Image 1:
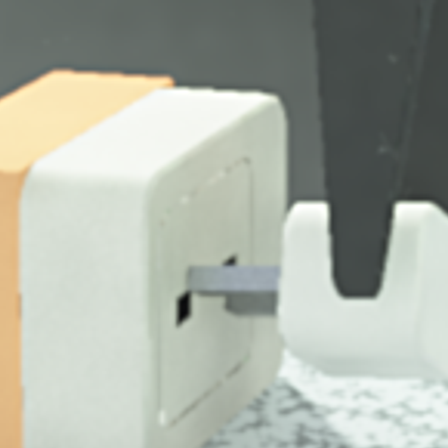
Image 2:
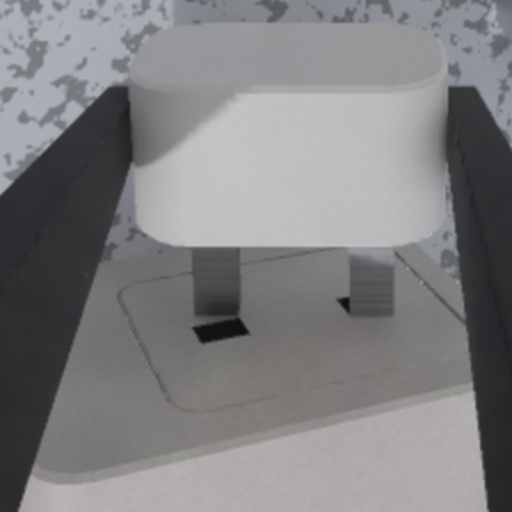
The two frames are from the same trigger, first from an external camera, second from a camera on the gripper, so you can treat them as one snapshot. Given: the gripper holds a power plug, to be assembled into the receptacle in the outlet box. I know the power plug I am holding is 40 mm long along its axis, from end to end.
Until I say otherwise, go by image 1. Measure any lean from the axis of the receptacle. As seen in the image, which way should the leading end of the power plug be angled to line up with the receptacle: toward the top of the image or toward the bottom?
top

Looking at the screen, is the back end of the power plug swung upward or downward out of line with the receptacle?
upward

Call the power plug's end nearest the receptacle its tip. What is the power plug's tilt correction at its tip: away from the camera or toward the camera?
The tip needs 2° away from the camera.
